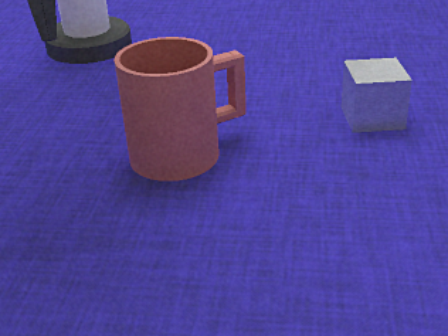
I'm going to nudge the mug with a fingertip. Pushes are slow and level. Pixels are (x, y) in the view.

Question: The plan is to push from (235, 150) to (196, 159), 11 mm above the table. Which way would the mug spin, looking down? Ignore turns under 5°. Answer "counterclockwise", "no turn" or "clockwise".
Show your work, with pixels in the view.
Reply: In the view, it goes mostly left.
The center of mass is at (177, 112). Projected to the push's height, it's at (180, 140).
The push's line passes below the center of mass.
Pushing left, below the center of mass, turns it clockwise.
Answer: clockwise
